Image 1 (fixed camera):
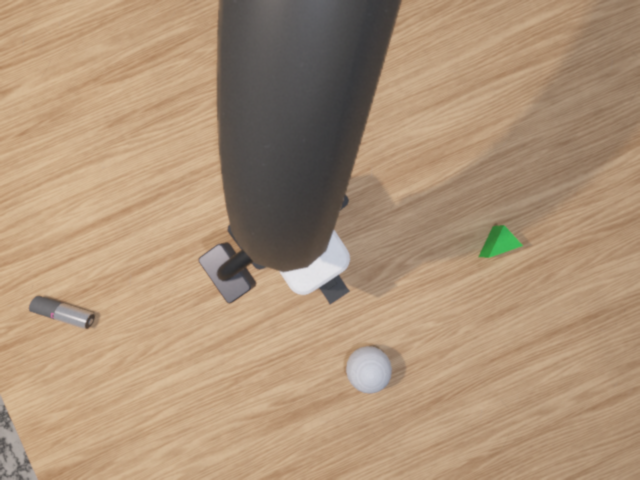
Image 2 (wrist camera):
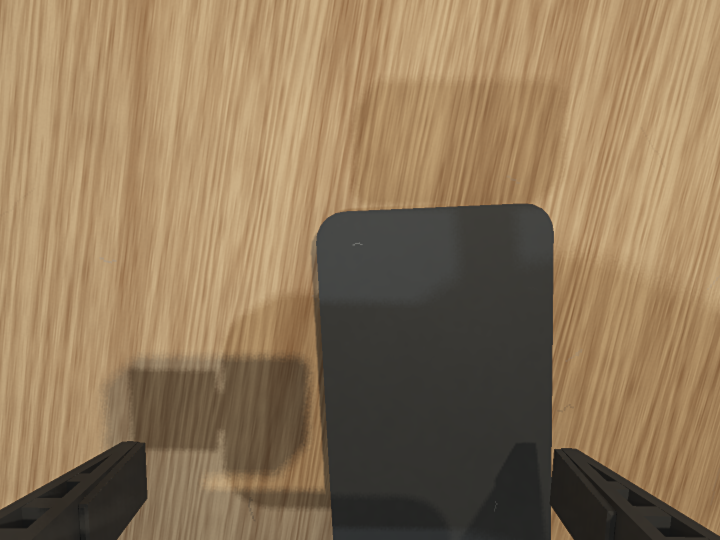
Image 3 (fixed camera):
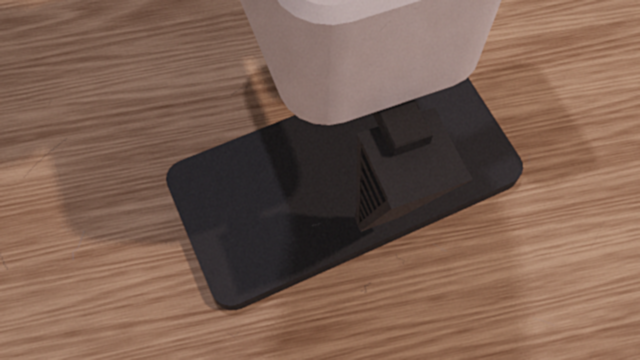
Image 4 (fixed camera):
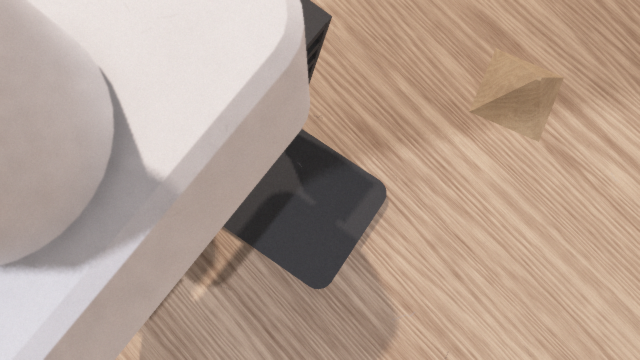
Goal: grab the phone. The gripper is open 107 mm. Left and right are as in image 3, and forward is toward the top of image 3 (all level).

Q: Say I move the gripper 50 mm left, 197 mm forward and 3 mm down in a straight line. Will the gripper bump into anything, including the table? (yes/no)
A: yes
